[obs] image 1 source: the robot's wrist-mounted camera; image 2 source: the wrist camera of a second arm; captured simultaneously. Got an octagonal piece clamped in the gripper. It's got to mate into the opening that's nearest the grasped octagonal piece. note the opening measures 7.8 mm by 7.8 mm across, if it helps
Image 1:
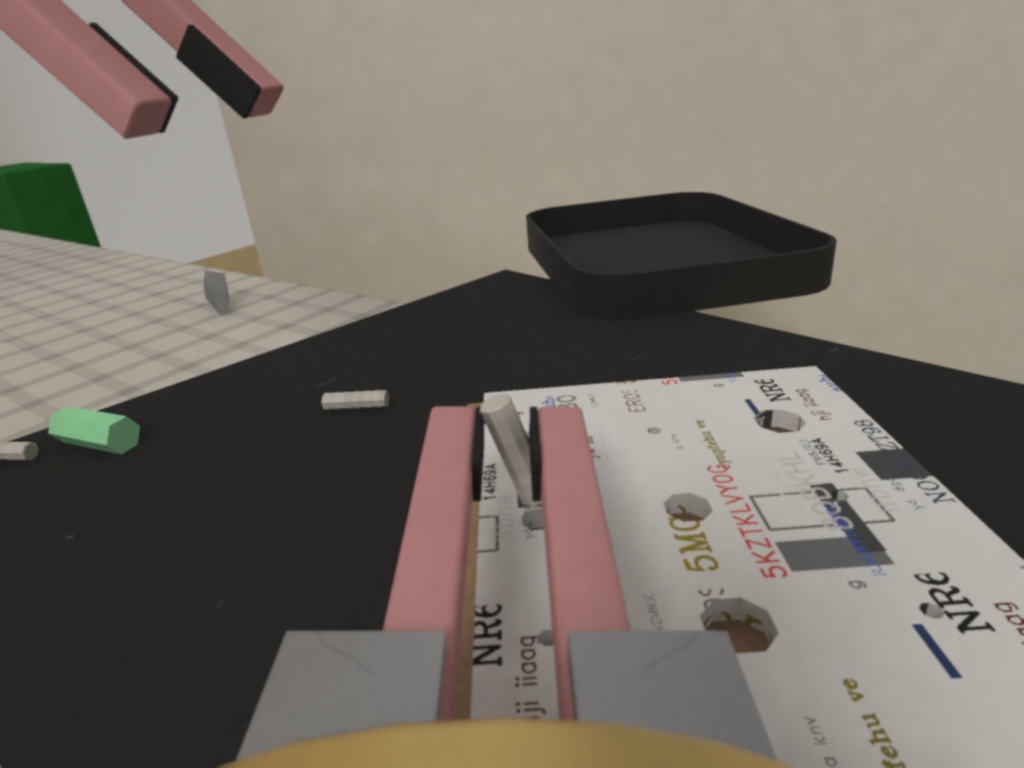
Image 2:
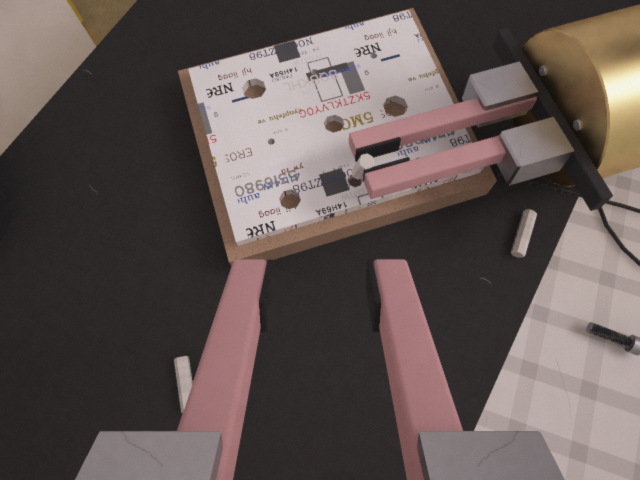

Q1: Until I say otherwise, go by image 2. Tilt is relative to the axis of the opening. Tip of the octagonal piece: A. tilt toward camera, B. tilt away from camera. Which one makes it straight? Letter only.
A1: A
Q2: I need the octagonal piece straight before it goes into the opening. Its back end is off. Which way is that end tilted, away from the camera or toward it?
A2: Toward the camera.
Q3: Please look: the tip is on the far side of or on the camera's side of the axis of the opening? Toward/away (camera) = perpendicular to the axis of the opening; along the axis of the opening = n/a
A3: Far side
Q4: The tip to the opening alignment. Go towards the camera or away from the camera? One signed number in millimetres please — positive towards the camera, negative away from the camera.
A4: 1
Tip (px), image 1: (536, 497)
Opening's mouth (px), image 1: (537, 518)
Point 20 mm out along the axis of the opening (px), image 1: (532, 448)
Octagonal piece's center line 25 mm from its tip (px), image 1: (498, 410)
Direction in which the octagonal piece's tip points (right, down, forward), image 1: [0.36, 0.84, 0.40]
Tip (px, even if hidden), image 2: (358, 172)
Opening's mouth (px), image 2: (355, 179)
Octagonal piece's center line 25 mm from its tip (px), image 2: (365, 162)
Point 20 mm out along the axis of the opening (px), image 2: (357, 162)
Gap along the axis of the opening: 7 mm
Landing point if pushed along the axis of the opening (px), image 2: (357, 178)
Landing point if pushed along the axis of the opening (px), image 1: (538, 521)
